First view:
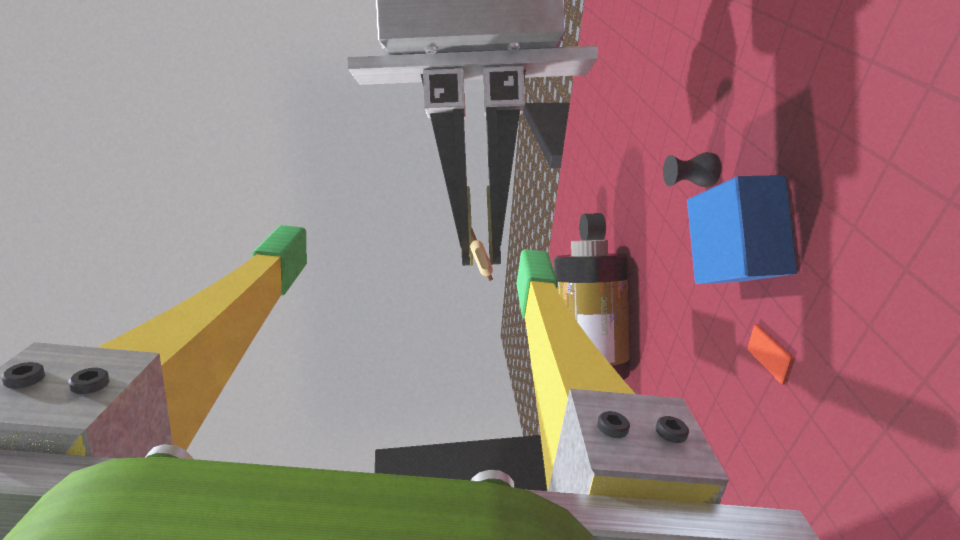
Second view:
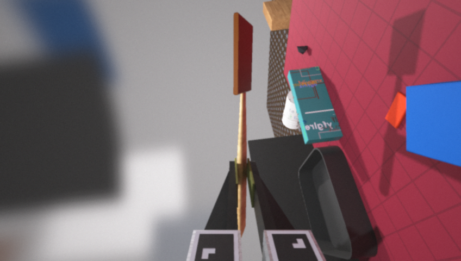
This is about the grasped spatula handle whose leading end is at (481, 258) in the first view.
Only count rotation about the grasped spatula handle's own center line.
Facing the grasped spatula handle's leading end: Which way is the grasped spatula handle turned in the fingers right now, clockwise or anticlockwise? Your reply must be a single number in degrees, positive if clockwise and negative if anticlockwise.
-20

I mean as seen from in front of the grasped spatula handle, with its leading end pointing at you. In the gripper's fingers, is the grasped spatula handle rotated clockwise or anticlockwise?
Anticlockwise

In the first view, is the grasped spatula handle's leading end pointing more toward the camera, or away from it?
Toward

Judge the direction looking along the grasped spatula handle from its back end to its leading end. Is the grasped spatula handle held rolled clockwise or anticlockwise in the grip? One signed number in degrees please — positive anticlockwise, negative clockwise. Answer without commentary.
-20

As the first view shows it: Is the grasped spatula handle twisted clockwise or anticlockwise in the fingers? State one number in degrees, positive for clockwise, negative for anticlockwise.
-20
